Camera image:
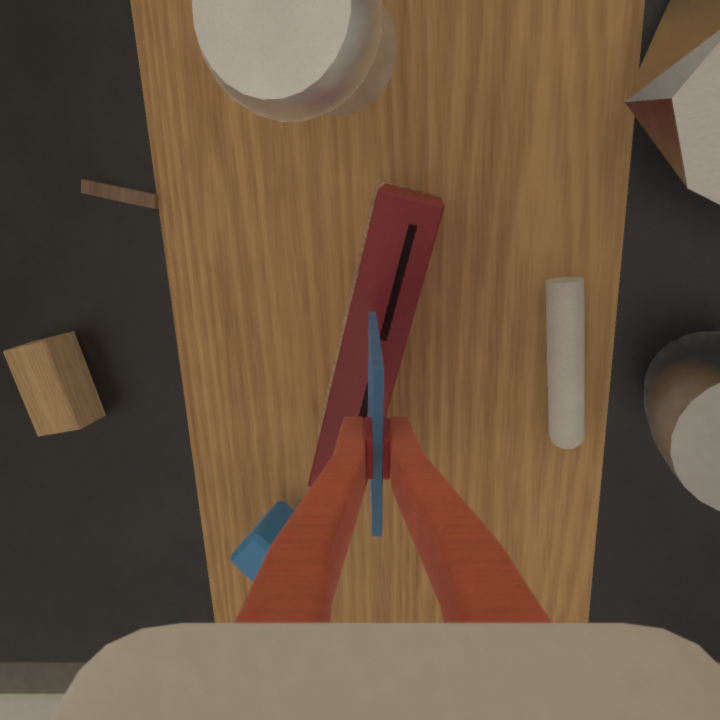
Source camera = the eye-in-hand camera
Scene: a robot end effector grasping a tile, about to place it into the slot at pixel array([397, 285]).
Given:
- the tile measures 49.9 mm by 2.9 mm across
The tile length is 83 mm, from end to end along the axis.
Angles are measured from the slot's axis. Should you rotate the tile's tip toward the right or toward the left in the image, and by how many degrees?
Toward the right, 5°

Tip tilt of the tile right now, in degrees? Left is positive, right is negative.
+5°

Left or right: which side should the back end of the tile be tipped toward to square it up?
Left

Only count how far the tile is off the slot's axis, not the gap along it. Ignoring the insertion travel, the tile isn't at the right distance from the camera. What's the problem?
It's too far from the camera.

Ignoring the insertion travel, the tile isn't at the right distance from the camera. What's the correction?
Bring it closer to the camera.

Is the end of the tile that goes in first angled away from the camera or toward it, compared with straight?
away

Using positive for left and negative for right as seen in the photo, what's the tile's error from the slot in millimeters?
+3 mm

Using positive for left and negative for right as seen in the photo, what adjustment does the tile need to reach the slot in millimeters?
-3 mm

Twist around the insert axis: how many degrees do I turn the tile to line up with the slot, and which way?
14°, clockwise

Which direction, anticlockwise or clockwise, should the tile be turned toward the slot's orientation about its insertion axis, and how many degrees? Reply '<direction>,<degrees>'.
clockwise,14
